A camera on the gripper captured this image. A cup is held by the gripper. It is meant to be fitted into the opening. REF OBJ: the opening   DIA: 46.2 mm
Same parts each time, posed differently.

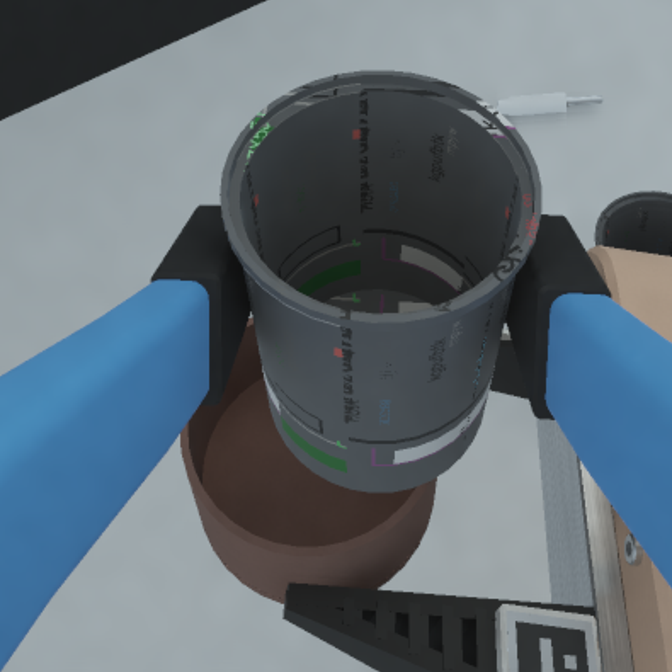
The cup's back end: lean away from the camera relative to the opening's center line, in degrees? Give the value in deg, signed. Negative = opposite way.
0
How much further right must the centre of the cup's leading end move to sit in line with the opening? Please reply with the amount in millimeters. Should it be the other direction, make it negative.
-12.2
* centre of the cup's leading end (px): [376, 381]
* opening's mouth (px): [311, 415]

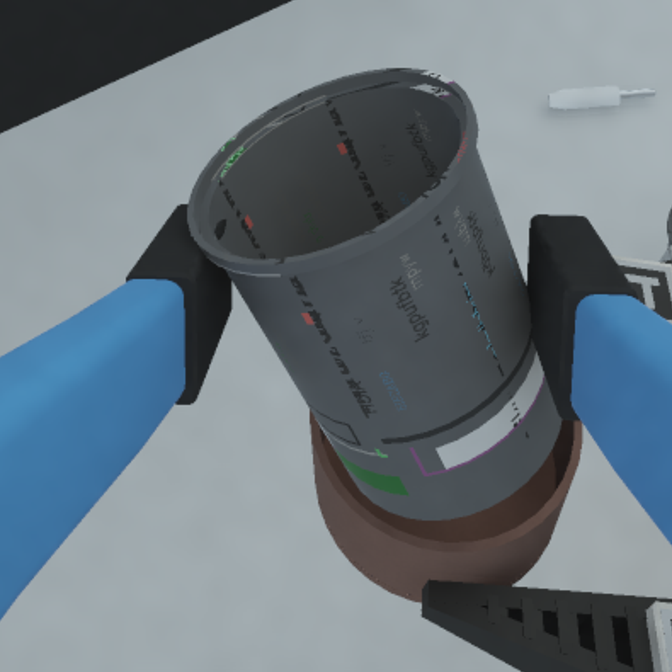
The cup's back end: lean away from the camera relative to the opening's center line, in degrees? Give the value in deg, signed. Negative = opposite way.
+11
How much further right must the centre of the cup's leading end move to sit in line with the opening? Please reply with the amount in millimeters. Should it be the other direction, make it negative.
-1.0
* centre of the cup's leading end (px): [449, 413]
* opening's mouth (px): [444, 407]

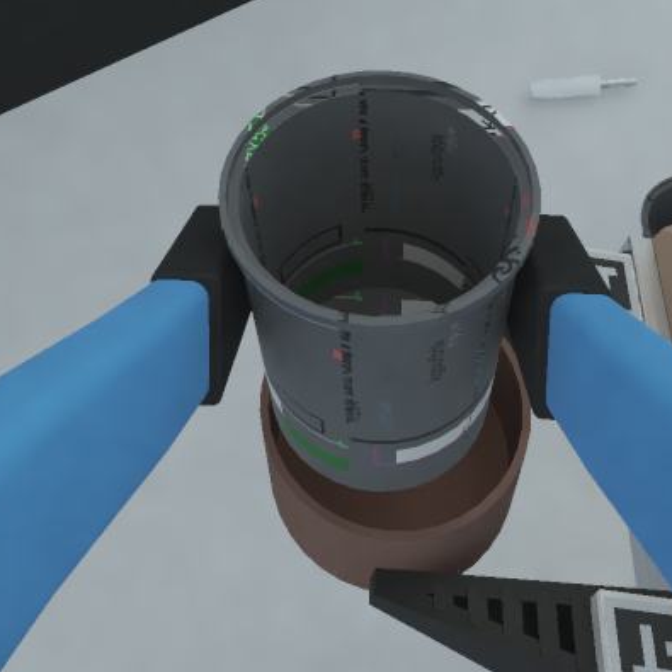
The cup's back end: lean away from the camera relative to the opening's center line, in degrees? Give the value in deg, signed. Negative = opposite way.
0
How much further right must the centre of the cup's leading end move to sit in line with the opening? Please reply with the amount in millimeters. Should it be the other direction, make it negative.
+2.9
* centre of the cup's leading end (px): [379, 380]
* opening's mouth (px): [394, 397]

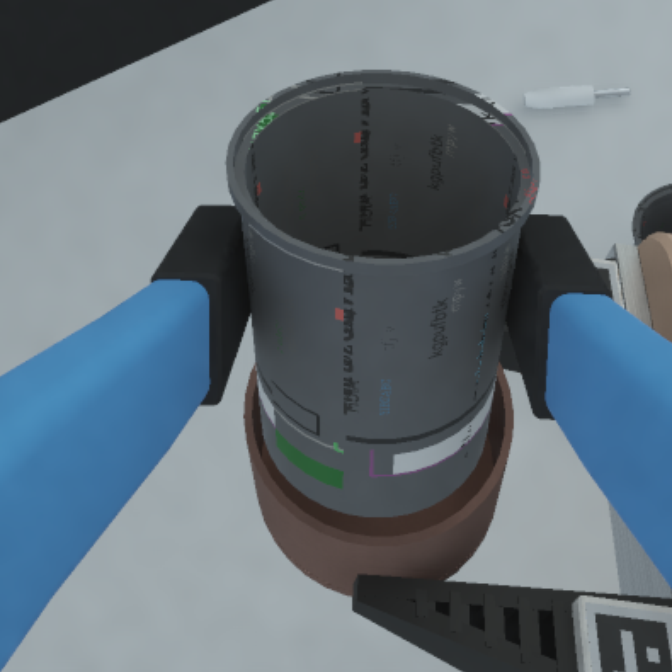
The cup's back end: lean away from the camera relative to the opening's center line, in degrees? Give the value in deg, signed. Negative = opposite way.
+11
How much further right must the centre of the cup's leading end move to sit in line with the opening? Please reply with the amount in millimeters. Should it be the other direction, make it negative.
+0.7
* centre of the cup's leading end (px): [373, 411]
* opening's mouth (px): [378, 403]

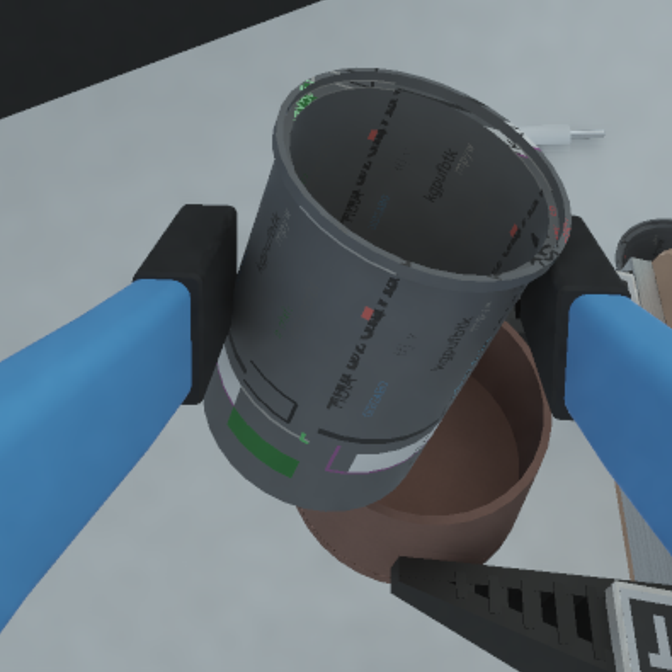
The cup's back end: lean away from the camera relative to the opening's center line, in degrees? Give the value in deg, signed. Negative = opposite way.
+9
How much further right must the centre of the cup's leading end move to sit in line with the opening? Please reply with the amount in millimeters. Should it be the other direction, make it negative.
+18.9
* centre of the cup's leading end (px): [313, 402]
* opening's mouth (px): [421, 391]
